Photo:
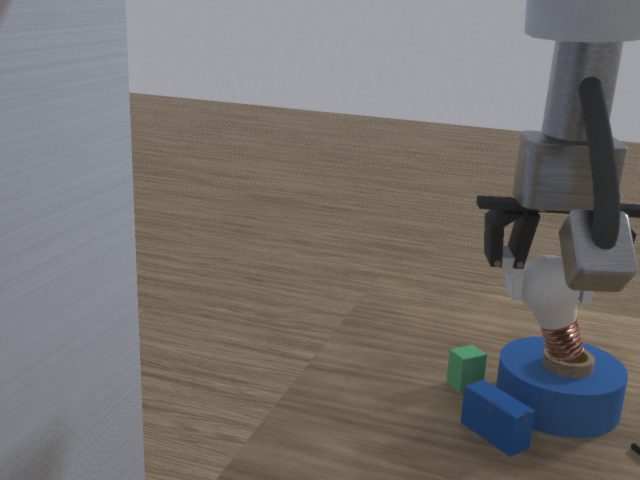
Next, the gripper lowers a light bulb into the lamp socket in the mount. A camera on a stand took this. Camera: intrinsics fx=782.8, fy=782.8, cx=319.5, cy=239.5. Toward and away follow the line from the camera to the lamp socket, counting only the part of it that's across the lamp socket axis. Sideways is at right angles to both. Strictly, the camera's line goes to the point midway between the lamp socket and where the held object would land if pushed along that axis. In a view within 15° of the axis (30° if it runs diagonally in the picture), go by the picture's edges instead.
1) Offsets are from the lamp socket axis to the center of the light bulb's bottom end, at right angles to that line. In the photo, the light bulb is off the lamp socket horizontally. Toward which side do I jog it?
The right side
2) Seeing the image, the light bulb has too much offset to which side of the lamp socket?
The left
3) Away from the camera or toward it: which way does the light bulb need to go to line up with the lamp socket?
away
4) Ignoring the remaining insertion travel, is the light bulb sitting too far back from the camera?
No.
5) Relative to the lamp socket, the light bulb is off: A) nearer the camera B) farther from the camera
A
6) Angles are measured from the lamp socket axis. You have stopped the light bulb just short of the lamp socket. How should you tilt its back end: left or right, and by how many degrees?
Right, 19°
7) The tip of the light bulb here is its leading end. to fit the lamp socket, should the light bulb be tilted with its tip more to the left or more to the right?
left
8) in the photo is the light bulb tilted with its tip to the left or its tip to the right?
right
